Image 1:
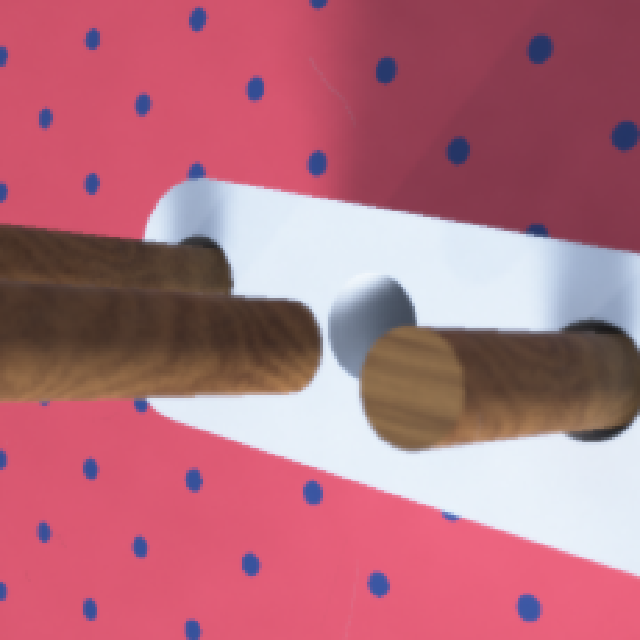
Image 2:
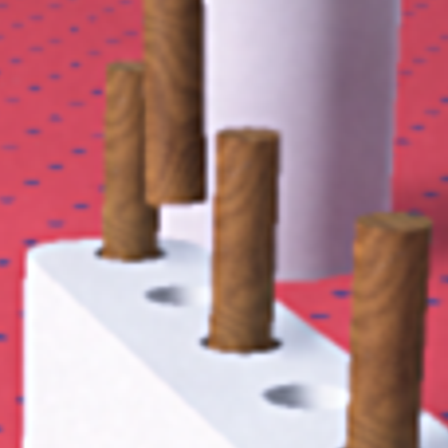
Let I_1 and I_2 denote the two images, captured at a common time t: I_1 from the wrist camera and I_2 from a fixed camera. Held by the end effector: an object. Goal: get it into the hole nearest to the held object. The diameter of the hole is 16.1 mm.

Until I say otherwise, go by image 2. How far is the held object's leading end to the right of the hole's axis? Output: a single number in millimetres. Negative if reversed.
-1.6
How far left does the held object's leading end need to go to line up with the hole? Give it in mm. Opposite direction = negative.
-1.6
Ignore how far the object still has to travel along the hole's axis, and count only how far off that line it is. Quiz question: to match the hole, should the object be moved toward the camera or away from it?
Away from it
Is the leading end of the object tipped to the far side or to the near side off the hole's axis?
near side
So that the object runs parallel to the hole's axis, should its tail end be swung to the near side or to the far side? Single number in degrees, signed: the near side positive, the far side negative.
5
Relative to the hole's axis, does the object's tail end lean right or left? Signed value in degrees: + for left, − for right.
3
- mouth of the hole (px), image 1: (371, 327)
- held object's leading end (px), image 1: (288, 346)
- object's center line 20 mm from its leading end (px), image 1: (163, 344)
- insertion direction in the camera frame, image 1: [0.53, -0.02, 0.85]
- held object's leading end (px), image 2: (177, 201)
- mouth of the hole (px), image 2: (182, 295)
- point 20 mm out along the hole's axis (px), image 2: (185, 202)
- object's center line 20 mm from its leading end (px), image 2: (175, 104)
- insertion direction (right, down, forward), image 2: [0.03, 0.95, 0.30]
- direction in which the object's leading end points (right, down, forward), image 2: [0.06, 0.98, 0.21]
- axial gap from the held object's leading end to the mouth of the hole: 20.8 mm
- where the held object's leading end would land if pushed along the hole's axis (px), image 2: (174, 299)
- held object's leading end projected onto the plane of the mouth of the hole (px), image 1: (381, 347)
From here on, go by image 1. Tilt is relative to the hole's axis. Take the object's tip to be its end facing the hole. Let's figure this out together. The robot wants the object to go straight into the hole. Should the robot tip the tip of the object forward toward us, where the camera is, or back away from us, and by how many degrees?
Back away from us, 6 degrees.
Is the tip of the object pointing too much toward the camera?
Yes
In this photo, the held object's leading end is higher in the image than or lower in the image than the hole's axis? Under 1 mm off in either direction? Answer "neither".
lower
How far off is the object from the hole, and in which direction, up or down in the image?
2.9 mm down
